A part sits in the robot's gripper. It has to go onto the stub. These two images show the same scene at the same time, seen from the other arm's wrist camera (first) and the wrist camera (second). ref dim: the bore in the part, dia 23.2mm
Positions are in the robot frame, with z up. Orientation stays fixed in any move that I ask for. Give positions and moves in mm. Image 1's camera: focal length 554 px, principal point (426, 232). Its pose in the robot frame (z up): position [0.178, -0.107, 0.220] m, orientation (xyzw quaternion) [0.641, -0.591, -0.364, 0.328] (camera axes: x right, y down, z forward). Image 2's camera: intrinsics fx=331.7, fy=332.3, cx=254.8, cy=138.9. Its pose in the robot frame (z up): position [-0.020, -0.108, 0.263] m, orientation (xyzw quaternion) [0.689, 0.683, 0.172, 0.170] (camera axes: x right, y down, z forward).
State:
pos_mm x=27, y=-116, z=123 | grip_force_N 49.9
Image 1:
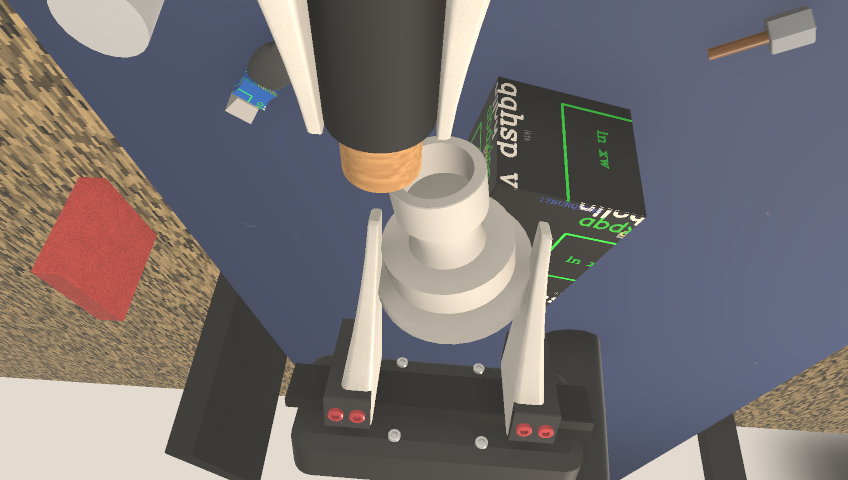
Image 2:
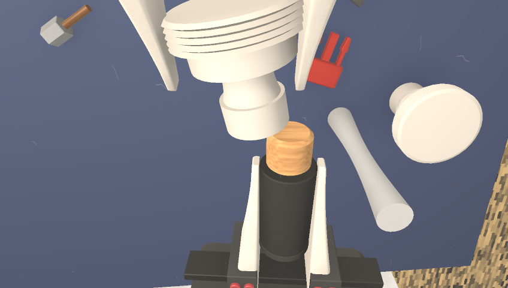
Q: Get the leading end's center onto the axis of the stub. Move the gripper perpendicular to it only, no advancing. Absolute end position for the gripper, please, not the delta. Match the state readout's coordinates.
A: x=27, y=-101, z=127

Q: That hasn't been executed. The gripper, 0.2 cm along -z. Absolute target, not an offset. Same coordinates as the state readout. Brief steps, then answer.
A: Now at x=27, y=-116, z=123
Move by x=0, y=0, z=-2
x: 27 + 0 = 27
y: -116 + 0 = -116
z: 123 - 2 = 121
=> x=27, y=-116, z=121

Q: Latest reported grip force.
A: 49.9 N
